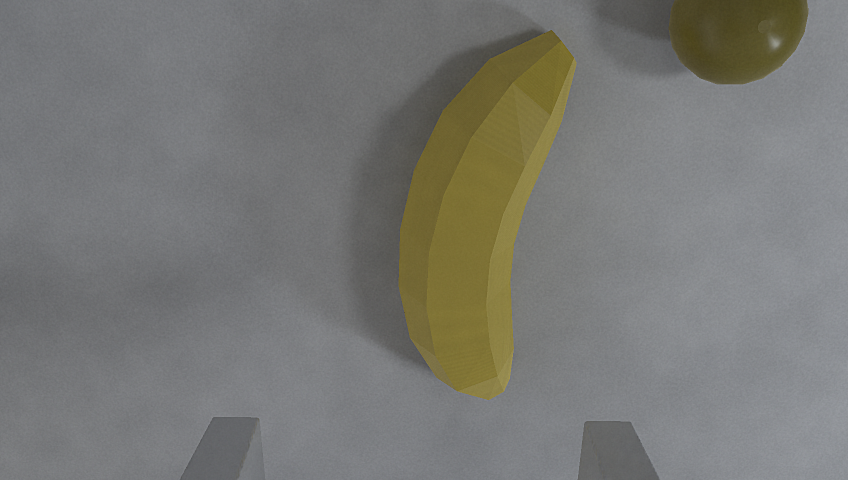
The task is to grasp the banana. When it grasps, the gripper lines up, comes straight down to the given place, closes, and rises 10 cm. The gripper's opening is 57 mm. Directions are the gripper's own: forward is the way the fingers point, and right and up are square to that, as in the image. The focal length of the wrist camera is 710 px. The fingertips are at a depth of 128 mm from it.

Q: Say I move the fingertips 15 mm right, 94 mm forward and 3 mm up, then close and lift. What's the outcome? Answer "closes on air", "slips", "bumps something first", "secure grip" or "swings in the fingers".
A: secure grip

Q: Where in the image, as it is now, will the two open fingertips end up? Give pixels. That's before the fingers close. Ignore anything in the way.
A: (378, 246) and (566, 248)

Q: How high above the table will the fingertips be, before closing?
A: 10 mm
